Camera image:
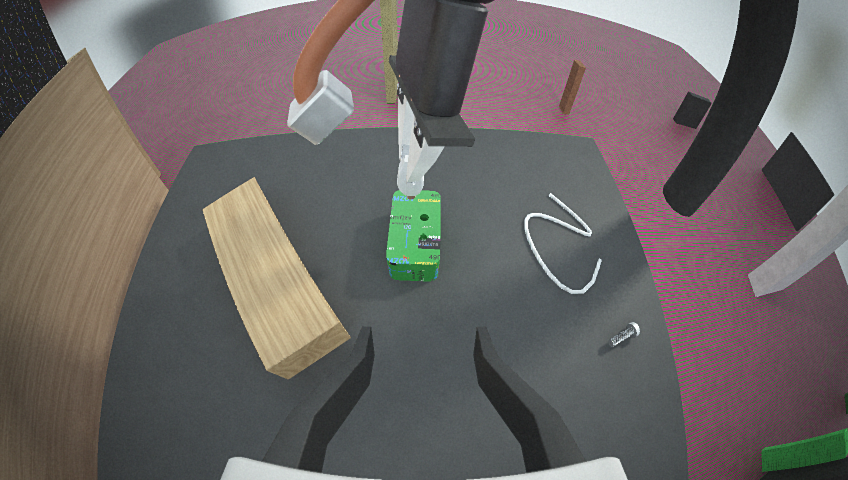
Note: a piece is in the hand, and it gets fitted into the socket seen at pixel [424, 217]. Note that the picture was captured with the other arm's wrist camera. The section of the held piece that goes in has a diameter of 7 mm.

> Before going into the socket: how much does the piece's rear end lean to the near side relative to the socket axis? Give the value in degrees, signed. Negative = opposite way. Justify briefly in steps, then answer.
If it were straight, the piece would be seen about 40° from end-on
It's seen about 44° from end-on
Its rear end leans 44 - 40 = 4° to the far side, so its tip points to the near side
So: -4
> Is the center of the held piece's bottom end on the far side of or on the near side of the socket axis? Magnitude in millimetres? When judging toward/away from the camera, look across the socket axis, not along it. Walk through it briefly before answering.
Tip at [410, 196], socket at [424, 217]
Gap along the axis ≈ 32.8 mm
Pushed straight in, it lands at [411, 220]
Its miss has a component of 3.1 px to the near side
Scale that way ≈ 0.91 px/mm
Offset = 3.1 / 0.91 = 3.4 mm
So: near side, 3.4 mm
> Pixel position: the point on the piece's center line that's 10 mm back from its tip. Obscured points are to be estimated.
[410, 187]
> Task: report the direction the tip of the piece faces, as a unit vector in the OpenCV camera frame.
[-0.03, 0.59, 0.81]
